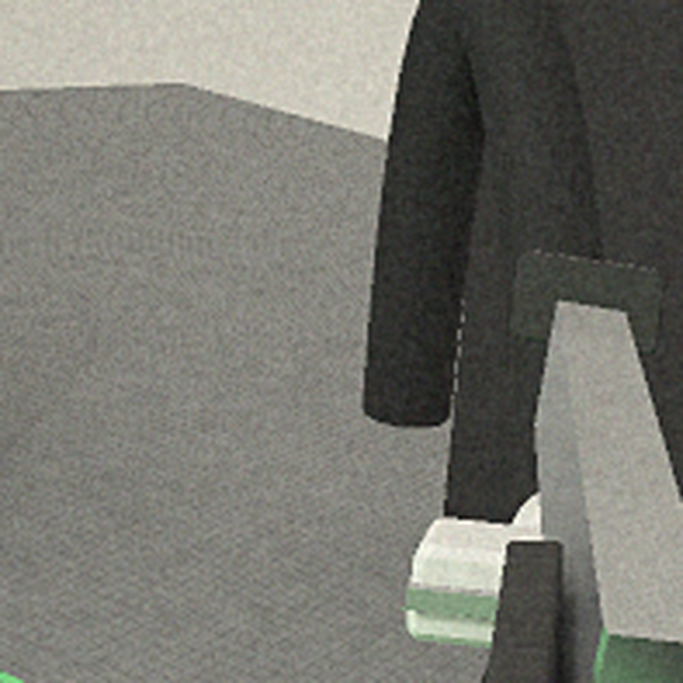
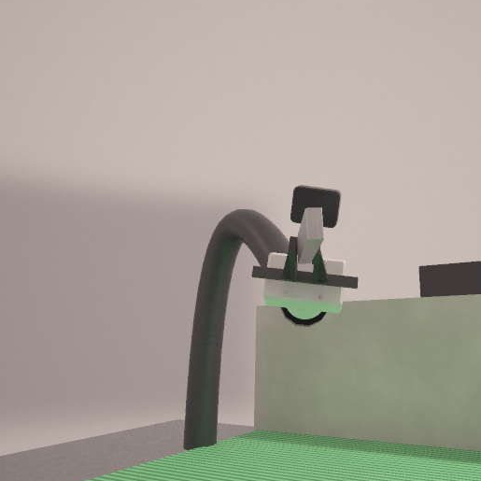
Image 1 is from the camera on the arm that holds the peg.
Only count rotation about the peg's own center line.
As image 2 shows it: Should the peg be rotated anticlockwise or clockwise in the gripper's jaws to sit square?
Clockwise
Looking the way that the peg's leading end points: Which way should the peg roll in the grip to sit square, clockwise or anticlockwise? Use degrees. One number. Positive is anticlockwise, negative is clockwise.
10
